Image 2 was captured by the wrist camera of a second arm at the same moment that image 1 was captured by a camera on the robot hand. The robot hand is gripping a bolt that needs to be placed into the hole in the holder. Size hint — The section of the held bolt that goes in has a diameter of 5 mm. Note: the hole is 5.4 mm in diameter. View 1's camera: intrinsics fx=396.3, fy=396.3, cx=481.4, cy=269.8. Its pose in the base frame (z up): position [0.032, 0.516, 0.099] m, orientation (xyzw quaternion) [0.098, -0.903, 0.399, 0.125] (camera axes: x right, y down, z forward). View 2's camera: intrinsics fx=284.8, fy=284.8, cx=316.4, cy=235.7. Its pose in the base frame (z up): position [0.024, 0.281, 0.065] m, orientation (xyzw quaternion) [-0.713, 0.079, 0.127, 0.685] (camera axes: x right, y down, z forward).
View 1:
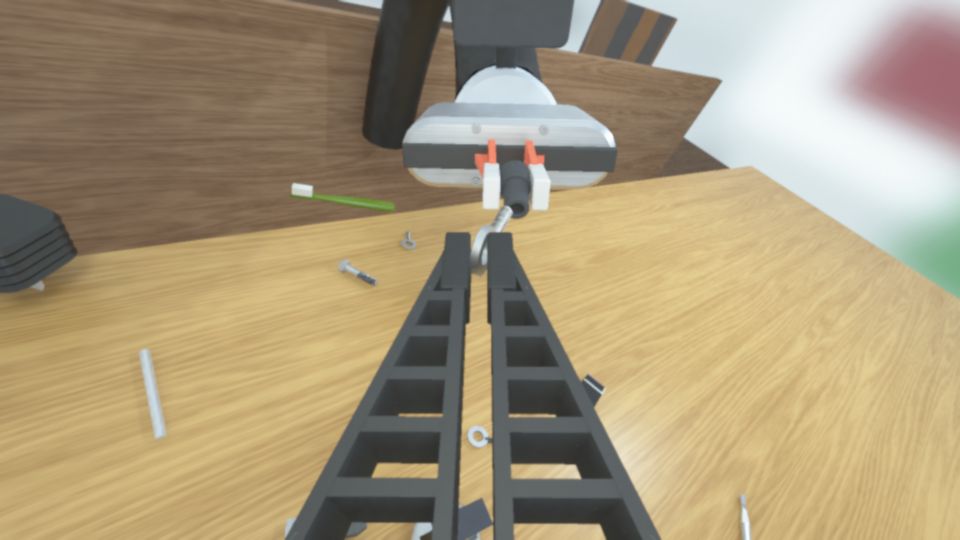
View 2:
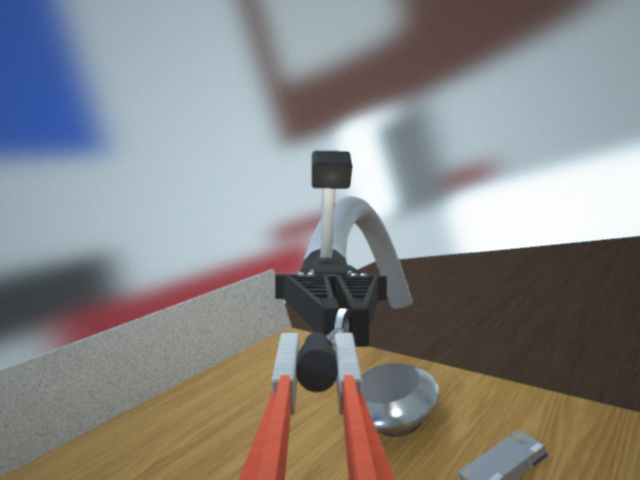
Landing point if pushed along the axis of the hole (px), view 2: [326, 345]
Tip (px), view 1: [506, 211]
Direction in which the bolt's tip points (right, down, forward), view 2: [-0.36, -0.03, -0.93]
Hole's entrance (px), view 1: [516, 209]
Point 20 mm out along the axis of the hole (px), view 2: [316, 330]
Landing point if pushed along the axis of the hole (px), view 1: [506, 209]
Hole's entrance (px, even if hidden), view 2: [316, 344]
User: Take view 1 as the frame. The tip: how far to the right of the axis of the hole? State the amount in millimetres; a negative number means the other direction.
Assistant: -3.8
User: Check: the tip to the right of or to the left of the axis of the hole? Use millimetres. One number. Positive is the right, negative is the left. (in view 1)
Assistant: -3.8
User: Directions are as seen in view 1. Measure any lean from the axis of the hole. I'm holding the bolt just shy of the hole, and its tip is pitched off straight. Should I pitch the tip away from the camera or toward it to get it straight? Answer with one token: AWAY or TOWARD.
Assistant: TOWARD
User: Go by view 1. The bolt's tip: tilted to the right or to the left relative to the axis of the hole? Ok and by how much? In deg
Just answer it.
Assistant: Right, 21°
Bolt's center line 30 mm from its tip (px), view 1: [475, 263]
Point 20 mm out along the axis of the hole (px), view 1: [519, 246]
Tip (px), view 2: [326, 344]
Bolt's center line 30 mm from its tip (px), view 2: [347, 324]
